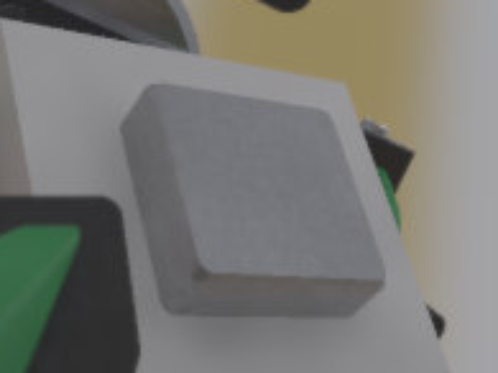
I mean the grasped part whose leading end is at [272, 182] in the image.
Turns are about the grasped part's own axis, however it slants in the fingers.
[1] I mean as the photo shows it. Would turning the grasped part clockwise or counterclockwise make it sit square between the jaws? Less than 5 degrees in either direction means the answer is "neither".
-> Clockwise
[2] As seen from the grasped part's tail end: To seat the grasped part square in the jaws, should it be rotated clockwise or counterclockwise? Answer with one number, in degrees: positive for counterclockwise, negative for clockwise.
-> +18.1
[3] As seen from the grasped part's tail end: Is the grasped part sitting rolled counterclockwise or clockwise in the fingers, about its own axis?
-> Clockwise
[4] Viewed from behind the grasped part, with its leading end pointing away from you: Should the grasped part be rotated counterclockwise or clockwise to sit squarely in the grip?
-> Counterclockwise
